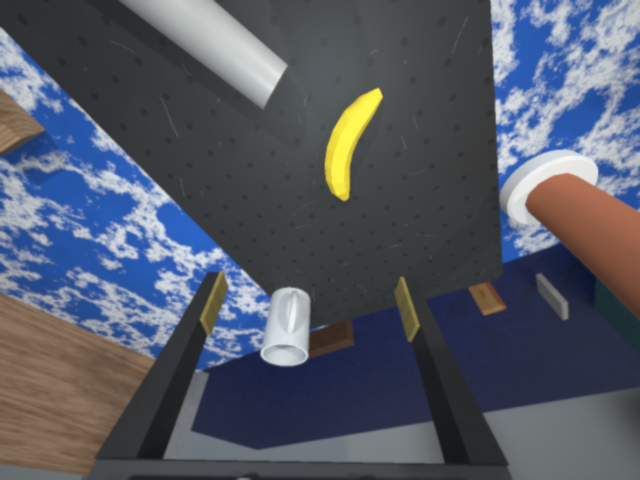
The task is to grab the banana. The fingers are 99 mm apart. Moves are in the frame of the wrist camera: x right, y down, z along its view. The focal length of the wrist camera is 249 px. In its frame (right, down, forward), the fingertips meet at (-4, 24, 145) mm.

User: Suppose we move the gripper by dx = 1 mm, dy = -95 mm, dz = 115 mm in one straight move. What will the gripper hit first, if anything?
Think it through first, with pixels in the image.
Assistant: Path of the gripper's tip: (312, 282) to (316, 171)
Height above the table: 179 mm to 29 mm
Nothing is in the way.
Answer: Nothing
